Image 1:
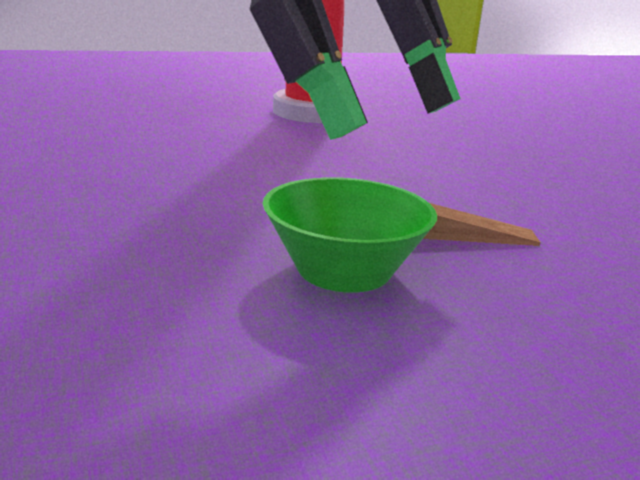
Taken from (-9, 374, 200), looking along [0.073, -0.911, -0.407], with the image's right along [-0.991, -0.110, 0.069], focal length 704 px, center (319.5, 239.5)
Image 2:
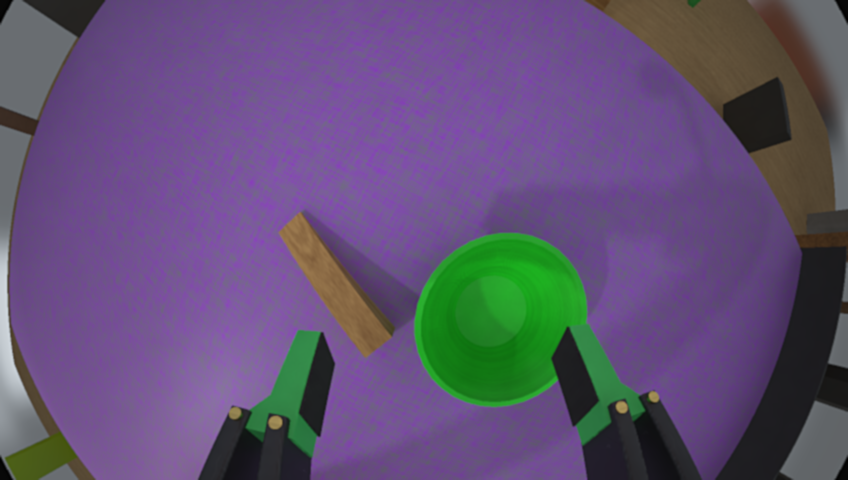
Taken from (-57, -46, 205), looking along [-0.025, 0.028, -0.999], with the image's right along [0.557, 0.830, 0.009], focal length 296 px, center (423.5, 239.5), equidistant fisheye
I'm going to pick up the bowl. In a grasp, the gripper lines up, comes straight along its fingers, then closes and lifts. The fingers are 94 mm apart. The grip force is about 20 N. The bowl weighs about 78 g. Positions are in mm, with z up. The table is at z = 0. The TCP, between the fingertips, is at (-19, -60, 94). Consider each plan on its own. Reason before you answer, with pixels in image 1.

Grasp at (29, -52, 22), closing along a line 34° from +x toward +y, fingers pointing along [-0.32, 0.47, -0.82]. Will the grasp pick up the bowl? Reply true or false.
Open fingertips: (248, 231) and (375, 214)
Their height above the table: 22 mm
Way in: clear.
The fingers overlap it by 31 mm from their tips.
They meet a corner or a slope.
That's too steep for friction to hold.
Answer: false

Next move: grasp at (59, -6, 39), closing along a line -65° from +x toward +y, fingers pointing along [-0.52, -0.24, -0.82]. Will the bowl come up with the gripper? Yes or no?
Open fingertips: (240, 191) and (280, 252)
Their height above the table: 39 mm
Way in: clear.
The fingers overlap it by 2 mm from their tips.
They meet a corner or a slope.
That's too steep for friction to hold.
Answer: No

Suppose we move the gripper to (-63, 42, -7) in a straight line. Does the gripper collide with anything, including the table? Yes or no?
Path of the gripper's tip: (400, 118) to (460, 354)
Height above the table: 94 mm to -7 mm
After 66 mm, a finger hits the bowl at (358, 242).
Answer: Yes
